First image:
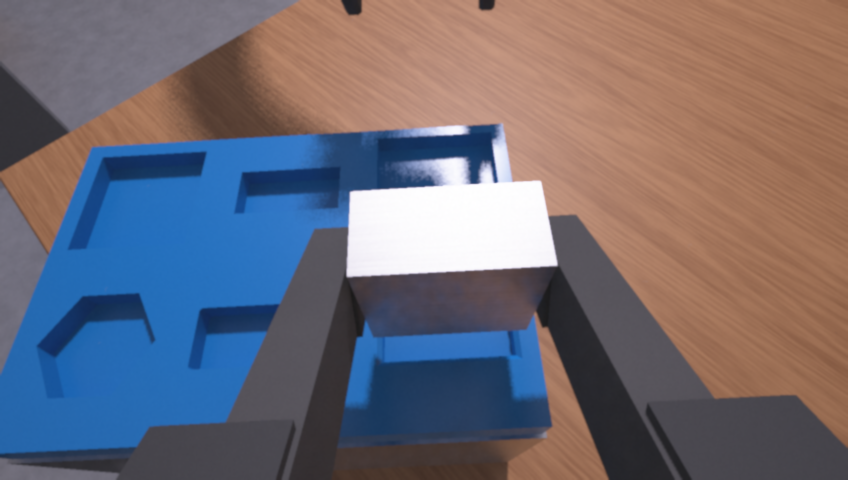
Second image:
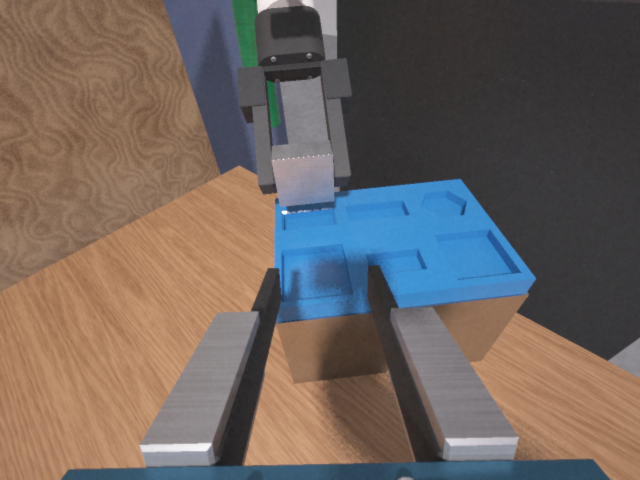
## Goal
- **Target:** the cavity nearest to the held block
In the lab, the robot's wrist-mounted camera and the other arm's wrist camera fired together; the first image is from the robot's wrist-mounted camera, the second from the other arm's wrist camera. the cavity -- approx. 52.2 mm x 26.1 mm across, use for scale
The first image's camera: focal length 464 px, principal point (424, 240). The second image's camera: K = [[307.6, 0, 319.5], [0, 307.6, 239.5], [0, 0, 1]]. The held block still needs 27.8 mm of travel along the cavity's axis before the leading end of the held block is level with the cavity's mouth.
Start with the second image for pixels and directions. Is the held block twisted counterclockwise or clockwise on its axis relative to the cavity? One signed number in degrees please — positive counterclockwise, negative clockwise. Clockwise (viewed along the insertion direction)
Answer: 0

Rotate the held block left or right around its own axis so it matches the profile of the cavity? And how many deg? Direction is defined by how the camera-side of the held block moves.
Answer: 0°

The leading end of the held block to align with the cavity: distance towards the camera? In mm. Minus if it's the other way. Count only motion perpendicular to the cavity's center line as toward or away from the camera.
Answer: 0.0

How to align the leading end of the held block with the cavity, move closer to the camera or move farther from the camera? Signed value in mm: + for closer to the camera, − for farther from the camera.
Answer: 0.0
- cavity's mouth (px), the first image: (447, 324)
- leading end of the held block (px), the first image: (447, 298)
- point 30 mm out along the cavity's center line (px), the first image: (447, 296)
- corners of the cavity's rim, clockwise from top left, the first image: (382, 297), (508, 291), (516, 353), (381, 360)
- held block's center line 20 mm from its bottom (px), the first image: (447, 274)
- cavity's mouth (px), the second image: (308, 217)
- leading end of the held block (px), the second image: (306, 196)
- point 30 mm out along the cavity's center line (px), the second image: (306, 194)
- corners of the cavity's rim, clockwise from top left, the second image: (283, 212), (332, 207), (335, 223), (283, 229)
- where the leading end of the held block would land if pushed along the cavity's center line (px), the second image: (308, 217)
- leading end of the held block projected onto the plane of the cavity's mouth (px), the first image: (447, 325)

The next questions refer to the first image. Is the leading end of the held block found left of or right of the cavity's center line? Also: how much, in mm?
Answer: 0.0 mm
